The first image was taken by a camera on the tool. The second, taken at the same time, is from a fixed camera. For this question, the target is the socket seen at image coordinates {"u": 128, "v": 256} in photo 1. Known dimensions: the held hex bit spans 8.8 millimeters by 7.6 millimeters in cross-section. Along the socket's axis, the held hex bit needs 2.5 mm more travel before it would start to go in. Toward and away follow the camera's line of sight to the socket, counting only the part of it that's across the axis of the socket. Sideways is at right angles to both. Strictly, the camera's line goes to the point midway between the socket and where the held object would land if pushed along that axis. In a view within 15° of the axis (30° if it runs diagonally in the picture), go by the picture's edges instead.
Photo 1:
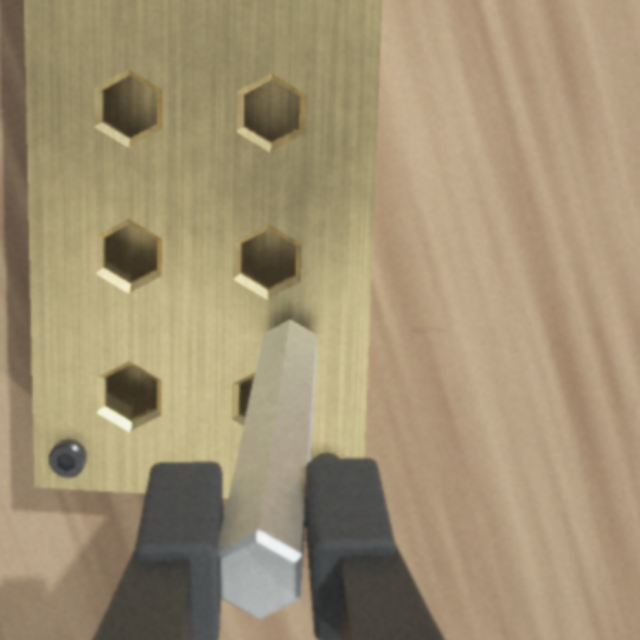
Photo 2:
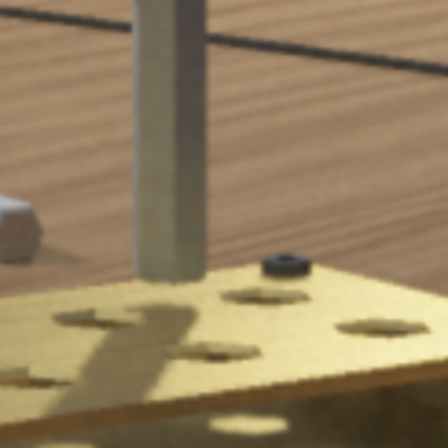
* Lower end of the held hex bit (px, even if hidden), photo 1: (290, 347)
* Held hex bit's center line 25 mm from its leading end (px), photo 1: (279, 427)
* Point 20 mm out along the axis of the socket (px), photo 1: (94, 304)
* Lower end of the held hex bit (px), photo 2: (170, 278)
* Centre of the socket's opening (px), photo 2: (213, 352)
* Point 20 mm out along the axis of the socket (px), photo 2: (214, 159)
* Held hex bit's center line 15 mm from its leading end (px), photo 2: (169, 143)
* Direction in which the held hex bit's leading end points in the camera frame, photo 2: [0.01, 0.99, 0.14]
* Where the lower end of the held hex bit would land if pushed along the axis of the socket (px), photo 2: (170, 301)
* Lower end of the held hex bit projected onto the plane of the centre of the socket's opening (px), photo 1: (291, 340)
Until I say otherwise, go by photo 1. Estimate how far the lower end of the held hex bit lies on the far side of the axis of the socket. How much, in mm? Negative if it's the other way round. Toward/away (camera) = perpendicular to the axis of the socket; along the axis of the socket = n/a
+3.3
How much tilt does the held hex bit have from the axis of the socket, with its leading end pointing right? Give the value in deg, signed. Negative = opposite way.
+0.5
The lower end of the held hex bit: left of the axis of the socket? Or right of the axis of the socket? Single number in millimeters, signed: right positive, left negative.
+26.9
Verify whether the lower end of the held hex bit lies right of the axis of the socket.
Yes
